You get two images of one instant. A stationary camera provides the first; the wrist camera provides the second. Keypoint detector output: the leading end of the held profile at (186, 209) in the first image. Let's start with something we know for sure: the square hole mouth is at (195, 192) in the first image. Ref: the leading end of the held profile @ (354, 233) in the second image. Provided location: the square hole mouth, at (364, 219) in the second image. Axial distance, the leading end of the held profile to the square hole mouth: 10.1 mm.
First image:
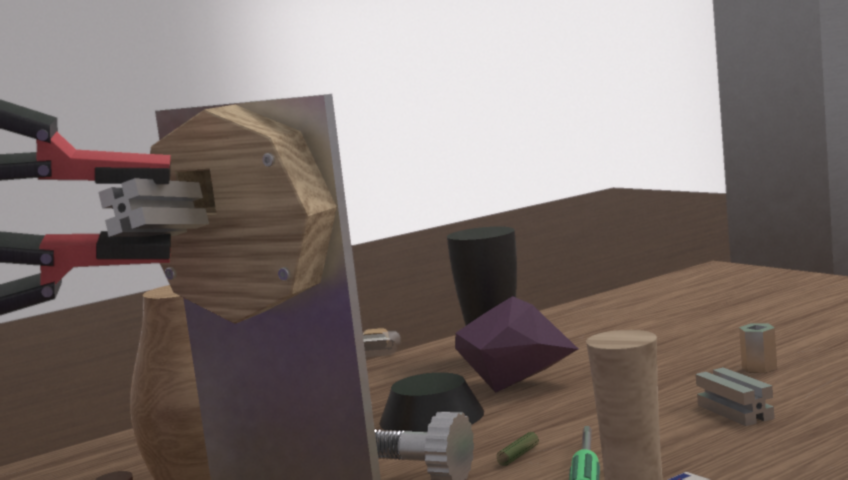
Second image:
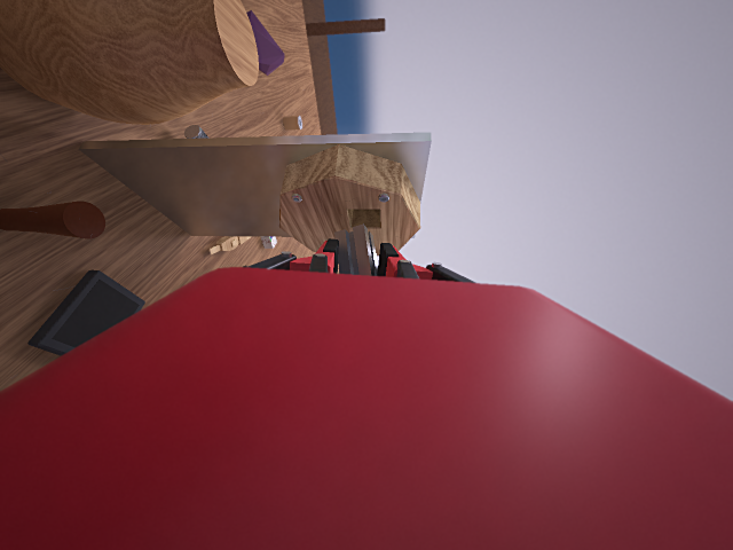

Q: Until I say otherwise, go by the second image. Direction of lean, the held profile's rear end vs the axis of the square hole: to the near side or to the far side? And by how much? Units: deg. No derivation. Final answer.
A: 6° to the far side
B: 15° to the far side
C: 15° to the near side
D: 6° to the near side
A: A

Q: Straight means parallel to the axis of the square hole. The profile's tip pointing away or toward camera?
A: toward

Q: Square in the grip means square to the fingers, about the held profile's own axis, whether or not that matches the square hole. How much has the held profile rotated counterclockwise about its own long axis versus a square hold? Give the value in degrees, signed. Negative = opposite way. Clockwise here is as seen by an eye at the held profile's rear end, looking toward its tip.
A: +24

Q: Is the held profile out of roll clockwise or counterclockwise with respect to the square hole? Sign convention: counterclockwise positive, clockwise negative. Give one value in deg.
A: +14

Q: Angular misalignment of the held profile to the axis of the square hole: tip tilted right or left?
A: left

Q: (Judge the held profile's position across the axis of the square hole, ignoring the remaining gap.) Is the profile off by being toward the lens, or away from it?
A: Away from the lens, 3 mm.

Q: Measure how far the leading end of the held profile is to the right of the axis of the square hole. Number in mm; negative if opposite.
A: -6

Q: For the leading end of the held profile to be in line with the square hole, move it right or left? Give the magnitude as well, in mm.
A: 6 mm right
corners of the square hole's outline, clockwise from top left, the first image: (176, 172), (209, 170), (215, 213), (182, 214)
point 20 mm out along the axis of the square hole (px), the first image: (166, 199)
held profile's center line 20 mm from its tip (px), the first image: (160, 208)
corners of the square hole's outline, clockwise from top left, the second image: (347, 209), (379, 210), (380, 227), (351, 227)
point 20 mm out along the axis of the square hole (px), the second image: (362, 245)
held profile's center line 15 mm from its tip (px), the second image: (357, 254)
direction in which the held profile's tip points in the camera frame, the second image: [-0.14, -0.95, 0.27]
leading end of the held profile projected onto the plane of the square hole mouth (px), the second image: (355, 221)
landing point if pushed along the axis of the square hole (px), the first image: (200, 205)
